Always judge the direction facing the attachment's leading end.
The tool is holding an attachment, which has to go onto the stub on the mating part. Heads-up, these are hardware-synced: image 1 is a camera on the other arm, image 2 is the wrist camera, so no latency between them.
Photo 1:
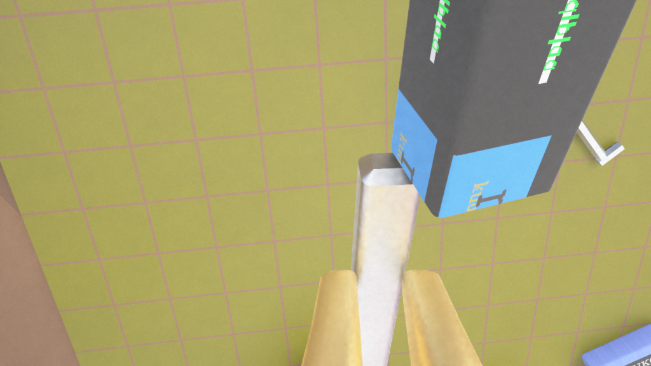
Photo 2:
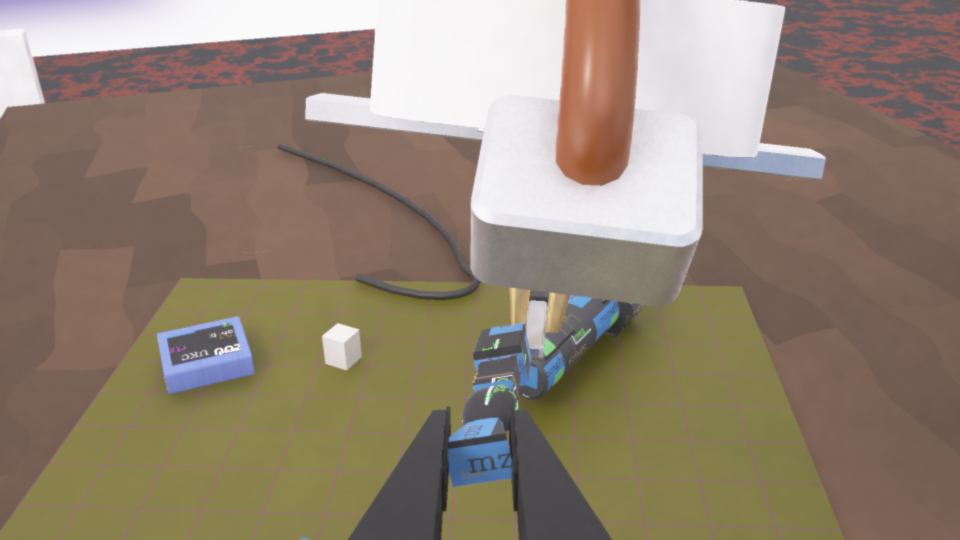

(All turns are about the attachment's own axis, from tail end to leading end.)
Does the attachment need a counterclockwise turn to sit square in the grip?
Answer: yes
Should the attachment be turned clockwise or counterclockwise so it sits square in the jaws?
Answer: counterclockwise
